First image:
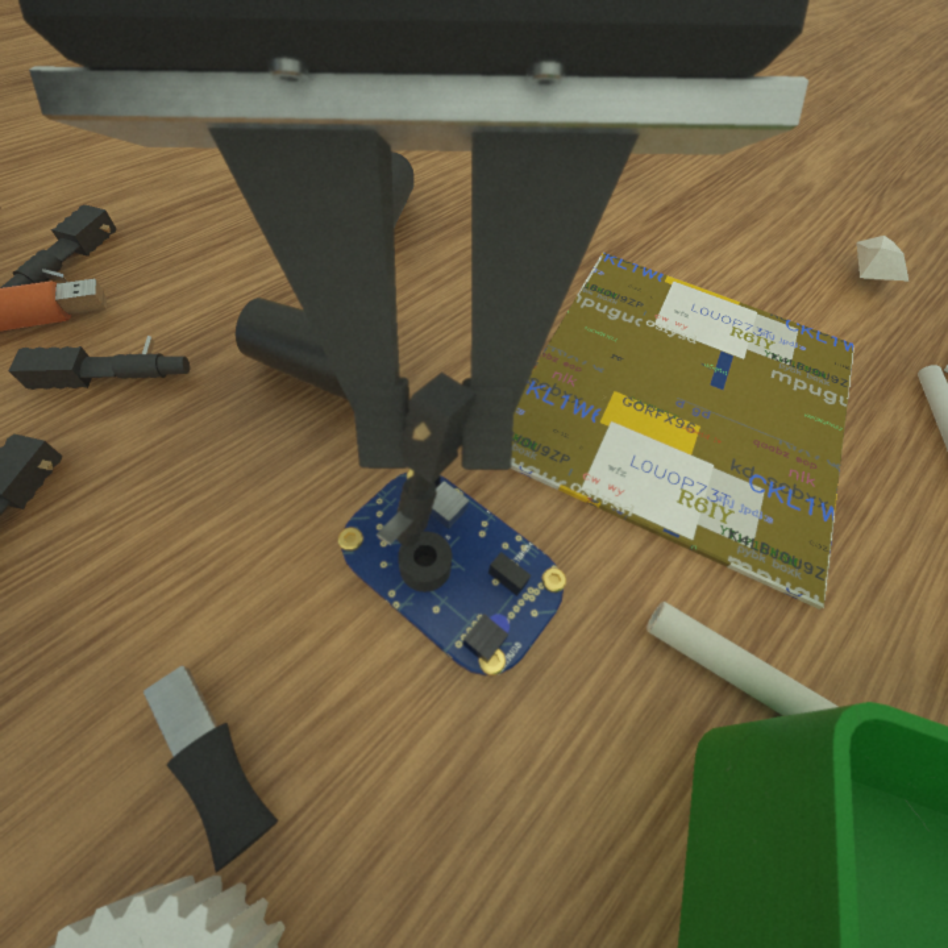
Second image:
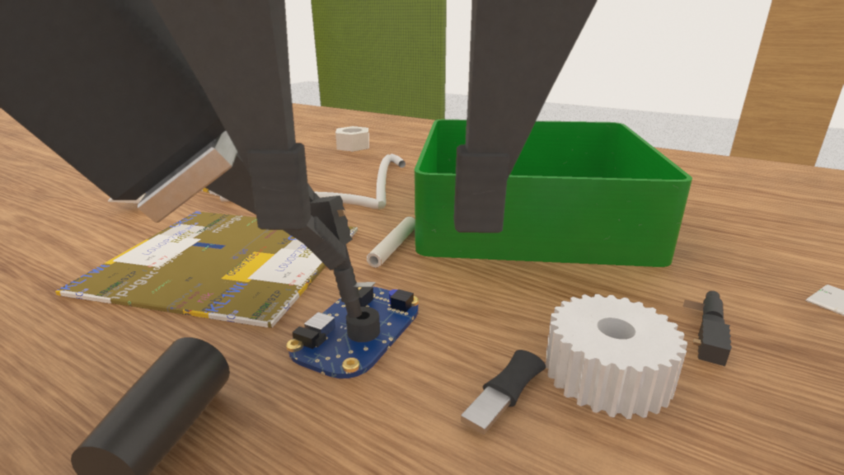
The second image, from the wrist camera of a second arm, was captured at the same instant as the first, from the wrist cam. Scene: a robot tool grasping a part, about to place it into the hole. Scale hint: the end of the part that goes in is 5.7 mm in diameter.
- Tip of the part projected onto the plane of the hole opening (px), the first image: (408, 543)
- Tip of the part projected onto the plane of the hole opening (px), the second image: (355, 322)
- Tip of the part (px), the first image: (407, 537)
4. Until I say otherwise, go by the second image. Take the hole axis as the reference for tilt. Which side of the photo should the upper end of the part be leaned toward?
The right.
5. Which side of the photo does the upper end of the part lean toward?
The left.
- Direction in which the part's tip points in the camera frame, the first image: [-0.25, 0.63, 0.74]
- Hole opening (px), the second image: (362, 315)
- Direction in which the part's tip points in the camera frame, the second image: [0.20, 0.93, 0.30]
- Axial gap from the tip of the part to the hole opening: 3.9 mm
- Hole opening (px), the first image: (425, 555)
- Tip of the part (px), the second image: (355, 314)
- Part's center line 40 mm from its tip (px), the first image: (437, 425)
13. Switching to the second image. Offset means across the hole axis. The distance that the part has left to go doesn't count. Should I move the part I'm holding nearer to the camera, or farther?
I should move it farther.
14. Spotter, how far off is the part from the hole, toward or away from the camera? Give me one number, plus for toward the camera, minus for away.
+4.8 mm
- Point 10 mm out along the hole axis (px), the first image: (424, 539)
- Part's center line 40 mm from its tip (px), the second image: (329, 220)
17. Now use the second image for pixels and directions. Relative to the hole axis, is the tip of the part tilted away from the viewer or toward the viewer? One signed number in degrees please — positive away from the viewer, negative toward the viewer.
-9
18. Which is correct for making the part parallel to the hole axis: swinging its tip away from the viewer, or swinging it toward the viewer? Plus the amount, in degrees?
Away, 9°
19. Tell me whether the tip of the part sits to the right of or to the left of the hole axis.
Left
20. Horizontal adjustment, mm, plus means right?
3.0 mm
